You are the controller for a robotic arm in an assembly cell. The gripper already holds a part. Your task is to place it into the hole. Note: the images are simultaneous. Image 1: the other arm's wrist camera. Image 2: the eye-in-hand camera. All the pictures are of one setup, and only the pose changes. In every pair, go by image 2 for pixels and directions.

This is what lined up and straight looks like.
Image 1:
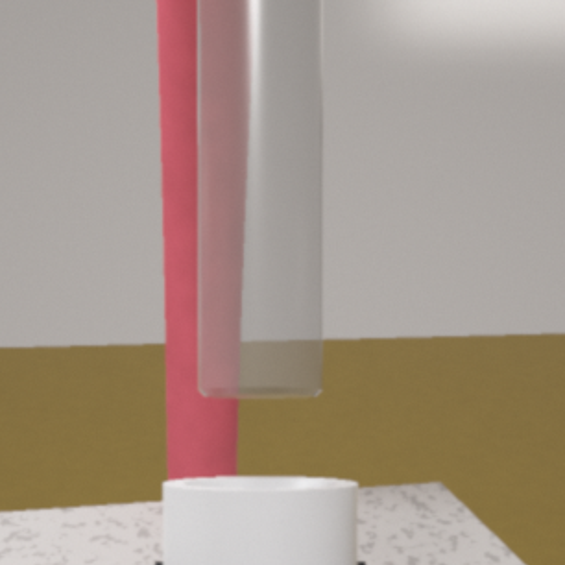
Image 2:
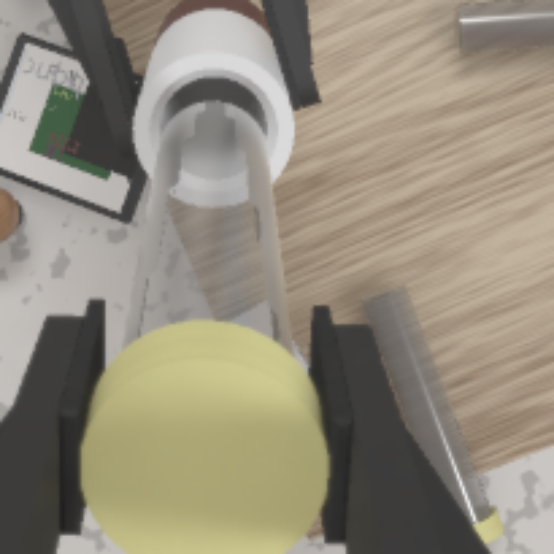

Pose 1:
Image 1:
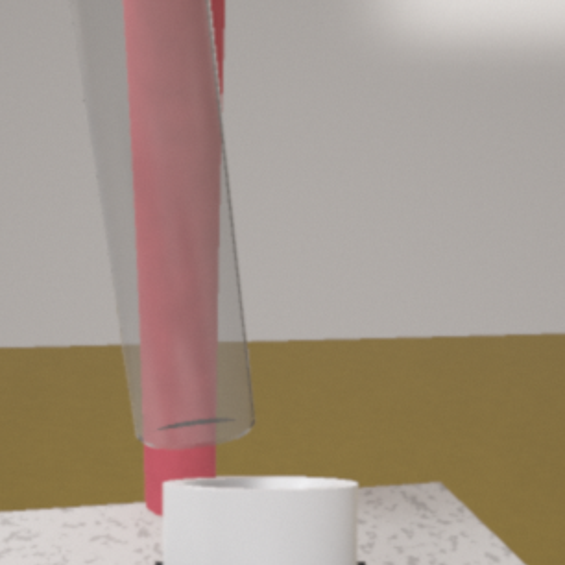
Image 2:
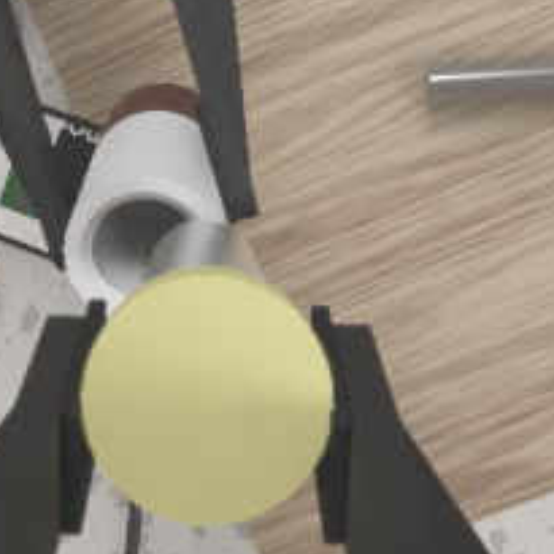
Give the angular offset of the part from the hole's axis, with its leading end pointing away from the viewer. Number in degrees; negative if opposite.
16.4
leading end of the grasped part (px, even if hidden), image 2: [202, 272]
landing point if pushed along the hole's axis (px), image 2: [203, 256]

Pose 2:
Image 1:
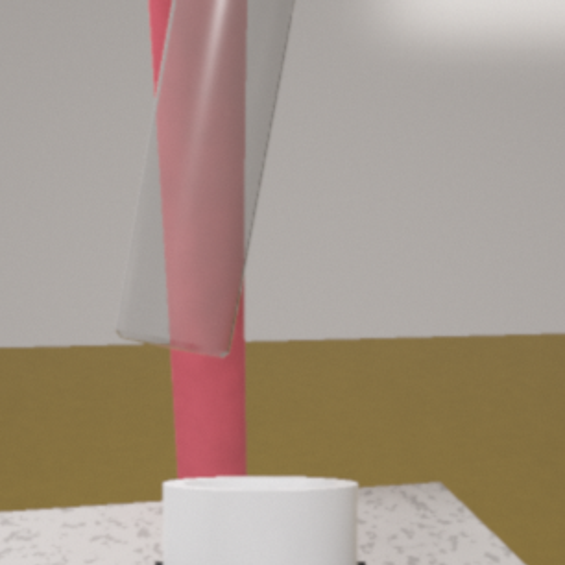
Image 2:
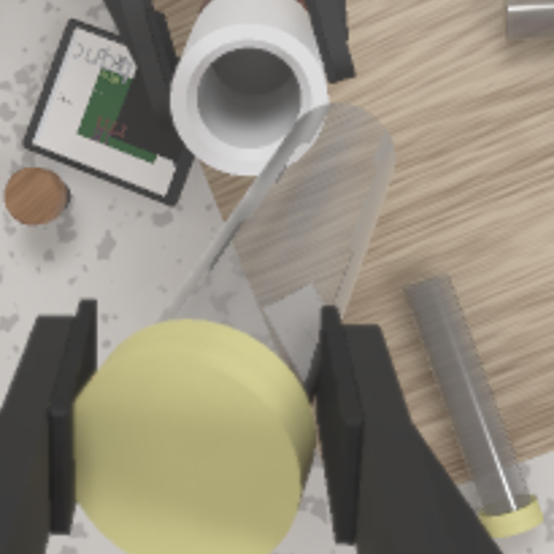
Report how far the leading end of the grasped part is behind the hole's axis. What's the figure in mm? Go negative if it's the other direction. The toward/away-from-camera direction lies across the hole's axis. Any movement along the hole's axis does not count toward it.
4.6
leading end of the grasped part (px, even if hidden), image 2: [340, 155]
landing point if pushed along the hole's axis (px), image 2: [334, 121]

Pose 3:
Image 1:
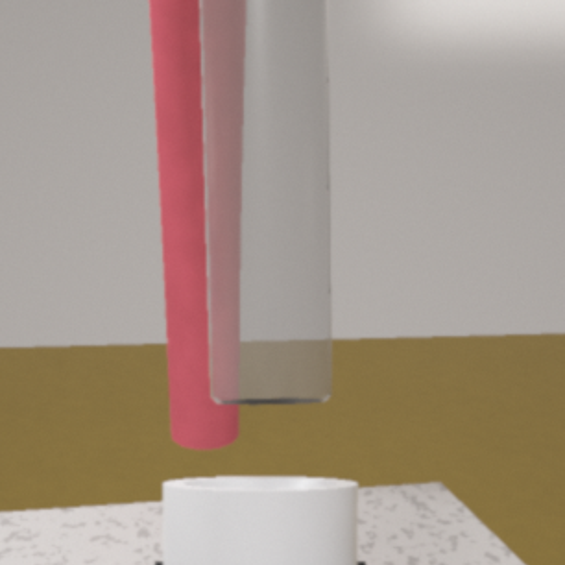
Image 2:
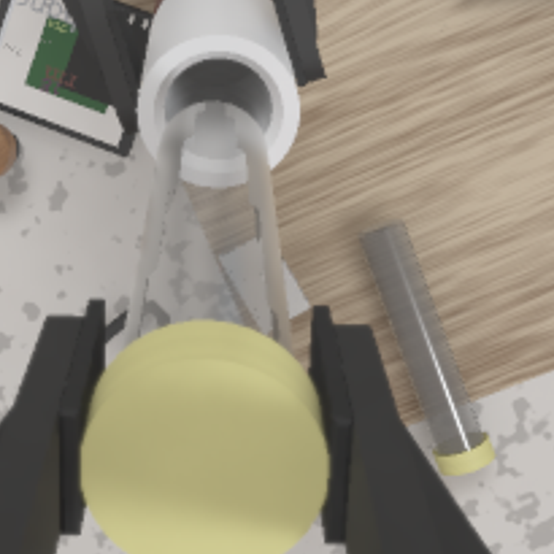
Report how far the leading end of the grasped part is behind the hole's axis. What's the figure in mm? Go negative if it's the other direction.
2.7
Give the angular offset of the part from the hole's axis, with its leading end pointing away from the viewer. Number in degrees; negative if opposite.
5.3
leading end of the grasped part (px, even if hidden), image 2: [212, 152]
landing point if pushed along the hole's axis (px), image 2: [212, 126]

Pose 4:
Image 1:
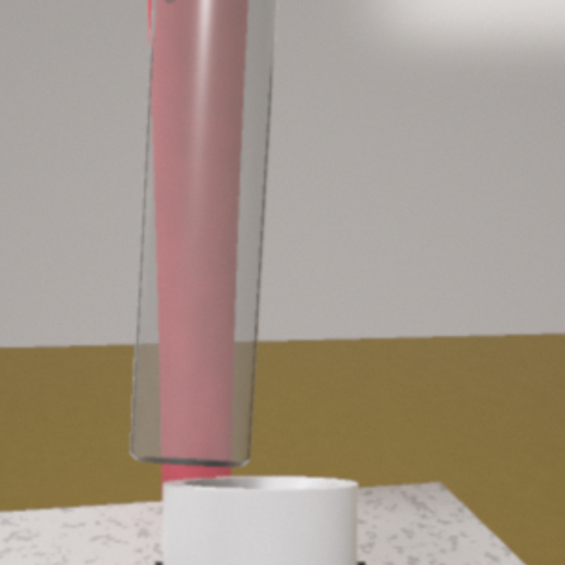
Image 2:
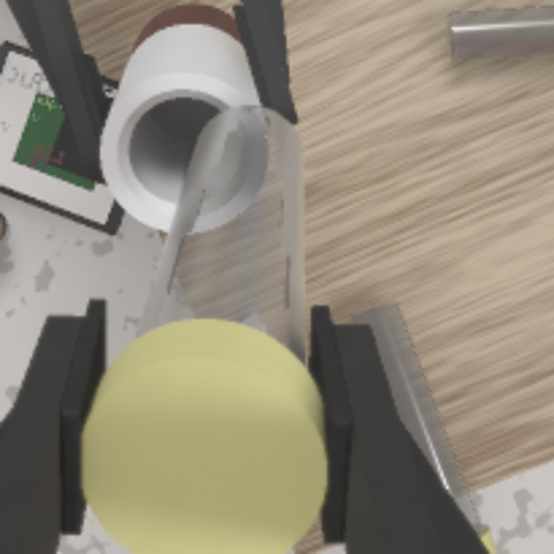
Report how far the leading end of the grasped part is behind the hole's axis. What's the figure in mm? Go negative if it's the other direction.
-0.8
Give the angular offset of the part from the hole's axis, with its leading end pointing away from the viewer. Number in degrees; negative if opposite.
0.4
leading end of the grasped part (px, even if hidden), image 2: [249, 156]
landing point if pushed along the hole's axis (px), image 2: [248, 151]
